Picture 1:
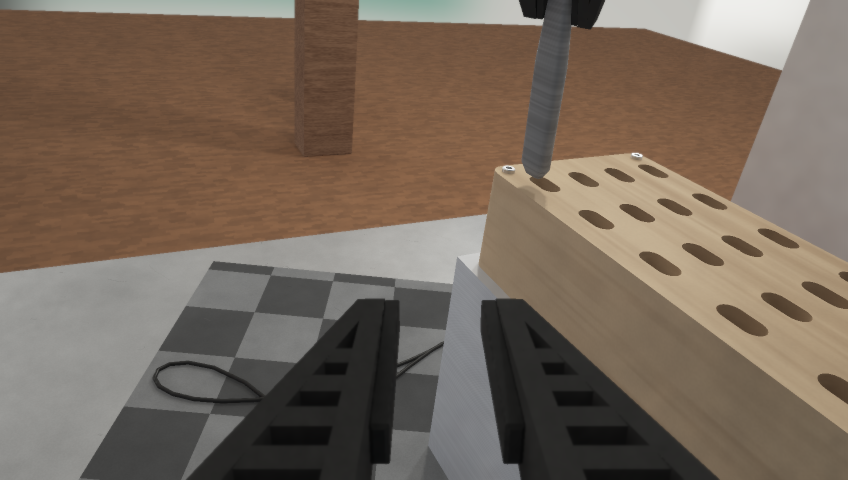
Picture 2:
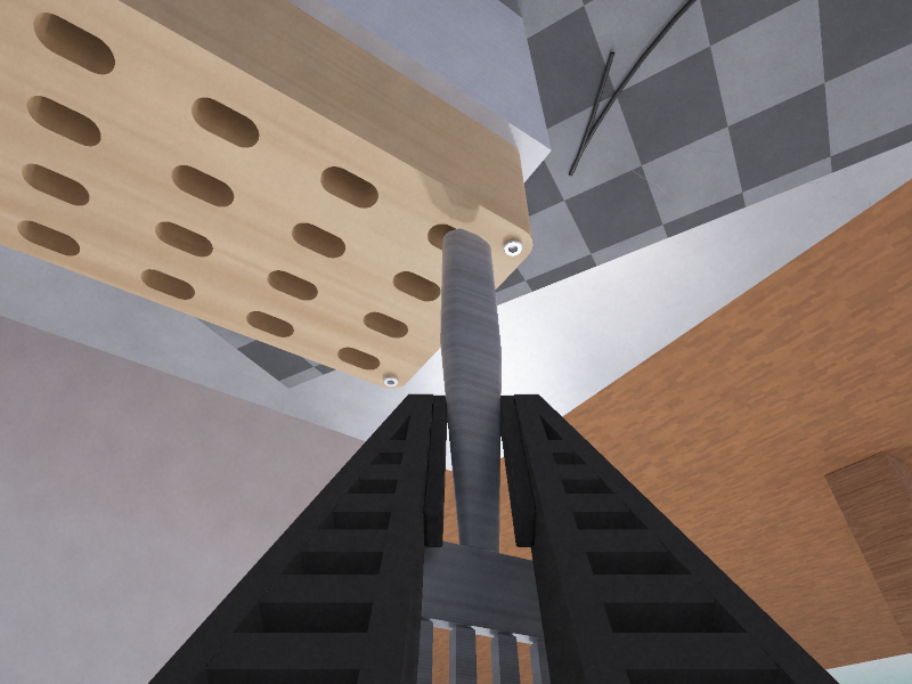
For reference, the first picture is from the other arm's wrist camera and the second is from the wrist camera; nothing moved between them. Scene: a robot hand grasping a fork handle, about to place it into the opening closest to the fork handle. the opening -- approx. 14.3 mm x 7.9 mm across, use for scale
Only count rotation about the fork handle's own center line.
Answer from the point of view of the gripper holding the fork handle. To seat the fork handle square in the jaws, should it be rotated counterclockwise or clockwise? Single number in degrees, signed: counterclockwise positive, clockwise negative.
+23

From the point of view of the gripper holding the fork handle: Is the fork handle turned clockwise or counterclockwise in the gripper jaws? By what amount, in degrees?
Clockwise, 23°
